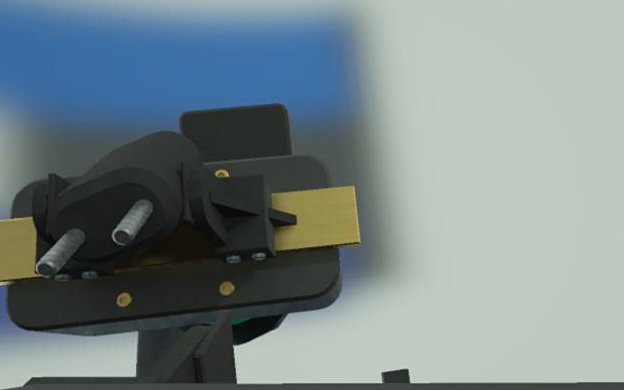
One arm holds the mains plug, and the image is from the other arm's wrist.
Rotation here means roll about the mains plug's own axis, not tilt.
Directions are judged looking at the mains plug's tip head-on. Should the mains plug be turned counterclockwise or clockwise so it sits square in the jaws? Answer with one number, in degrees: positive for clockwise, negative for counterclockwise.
19
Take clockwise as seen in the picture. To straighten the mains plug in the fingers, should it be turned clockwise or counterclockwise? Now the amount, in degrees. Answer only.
clockwise, 19 degrees
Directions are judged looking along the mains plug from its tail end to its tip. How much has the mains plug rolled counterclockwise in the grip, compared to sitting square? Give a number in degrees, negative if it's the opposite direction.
-19
